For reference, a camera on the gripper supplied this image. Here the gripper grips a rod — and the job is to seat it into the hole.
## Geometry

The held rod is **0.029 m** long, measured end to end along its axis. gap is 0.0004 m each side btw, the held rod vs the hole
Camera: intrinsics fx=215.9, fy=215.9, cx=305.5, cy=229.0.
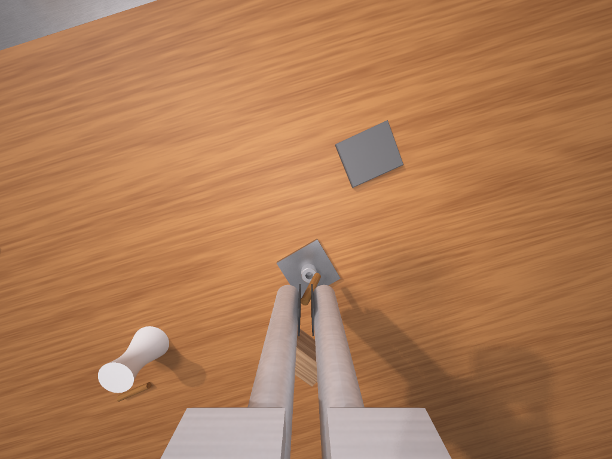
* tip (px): (317, 276)
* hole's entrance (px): (309, 275)
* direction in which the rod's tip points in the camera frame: [0.30, -0.30, 0.91]
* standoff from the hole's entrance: 1.21 cm
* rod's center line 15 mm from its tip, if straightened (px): (319, 285)
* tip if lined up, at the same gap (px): (310, 282)
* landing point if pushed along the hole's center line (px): (316, 269)
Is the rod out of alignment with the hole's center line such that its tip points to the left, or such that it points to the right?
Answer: right
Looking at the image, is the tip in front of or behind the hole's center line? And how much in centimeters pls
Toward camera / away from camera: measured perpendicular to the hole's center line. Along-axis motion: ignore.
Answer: in front, 0.36 cm
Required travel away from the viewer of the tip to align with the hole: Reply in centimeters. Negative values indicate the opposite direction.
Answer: 0.36
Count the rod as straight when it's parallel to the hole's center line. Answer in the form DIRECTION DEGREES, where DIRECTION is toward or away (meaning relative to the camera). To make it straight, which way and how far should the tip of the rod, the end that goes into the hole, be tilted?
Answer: away 6
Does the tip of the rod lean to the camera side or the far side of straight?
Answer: It leans to the camera side, by 6°.
